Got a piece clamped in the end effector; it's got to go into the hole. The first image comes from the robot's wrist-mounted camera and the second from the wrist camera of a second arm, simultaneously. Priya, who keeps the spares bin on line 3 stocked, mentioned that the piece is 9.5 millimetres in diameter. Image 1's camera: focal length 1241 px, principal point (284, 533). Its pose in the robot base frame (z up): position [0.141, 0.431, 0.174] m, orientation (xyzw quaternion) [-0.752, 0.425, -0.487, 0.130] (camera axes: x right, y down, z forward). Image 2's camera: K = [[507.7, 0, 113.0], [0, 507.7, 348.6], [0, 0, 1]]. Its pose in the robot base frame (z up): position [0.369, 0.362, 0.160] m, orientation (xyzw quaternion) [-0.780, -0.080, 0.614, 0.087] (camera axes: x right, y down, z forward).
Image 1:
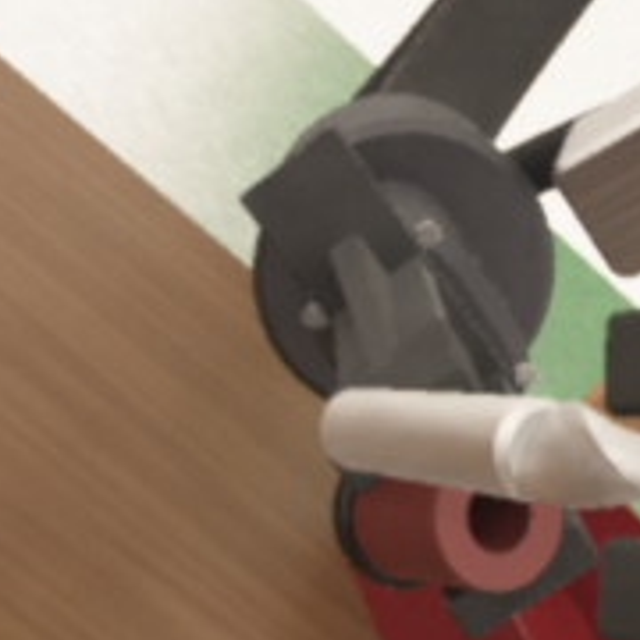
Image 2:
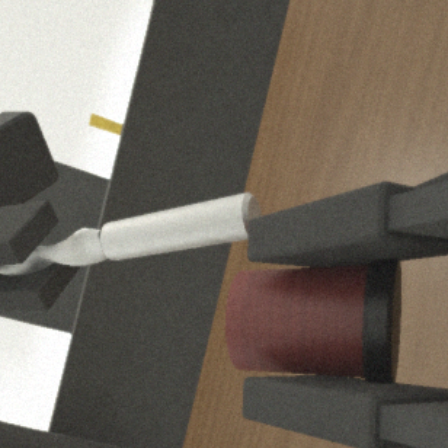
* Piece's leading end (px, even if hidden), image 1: (353, 428)
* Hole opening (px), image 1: (500, 515)
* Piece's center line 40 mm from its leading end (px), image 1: (557, 452)
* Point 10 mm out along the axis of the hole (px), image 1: (548, 517)
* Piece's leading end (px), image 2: (255, 214)
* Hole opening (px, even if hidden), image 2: (242, 320)
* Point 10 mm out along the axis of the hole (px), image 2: (194, 320)
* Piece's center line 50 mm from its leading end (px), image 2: (72, 249)
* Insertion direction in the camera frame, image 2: [0.84, 0.04, -0.54]
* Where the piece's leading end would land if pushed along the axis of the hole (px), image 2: (260, 214)
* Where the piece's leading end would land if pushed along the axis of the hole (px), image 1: (348, 429)
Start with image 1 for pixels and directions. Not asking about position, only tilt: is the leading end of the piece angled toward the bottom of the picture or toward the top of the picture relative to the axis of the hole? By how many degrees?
Up, 5°
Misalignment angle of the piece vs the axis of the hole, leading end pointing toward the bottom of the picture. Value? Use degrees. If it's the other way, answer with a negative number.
-5
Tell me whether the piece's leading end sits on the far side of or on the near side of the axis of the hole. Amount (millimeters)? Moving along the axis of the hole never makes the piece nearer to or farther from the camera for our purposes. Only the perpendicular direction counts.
Near side, 21.4 mm
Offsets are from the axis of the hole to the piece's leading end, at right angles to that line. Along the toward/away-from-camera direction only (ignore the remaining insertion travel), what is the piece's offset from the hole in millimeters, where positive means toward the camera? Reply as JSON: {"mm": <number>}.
{"mm": 21.4}
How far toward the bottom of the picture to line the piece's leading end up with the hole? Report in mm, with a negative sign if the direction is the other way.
11.0
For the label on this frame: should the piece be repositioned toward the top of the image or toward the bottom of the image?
Bottom
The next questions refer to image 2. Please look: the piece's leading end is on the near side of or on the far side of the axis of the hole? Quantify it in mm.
Far side, 12.0 mm
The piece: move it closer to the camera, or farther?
Closer
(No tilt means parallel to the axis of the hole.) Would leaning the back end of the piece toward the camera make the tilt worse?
No
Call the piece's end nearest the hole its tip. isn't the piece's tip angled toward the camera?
yes
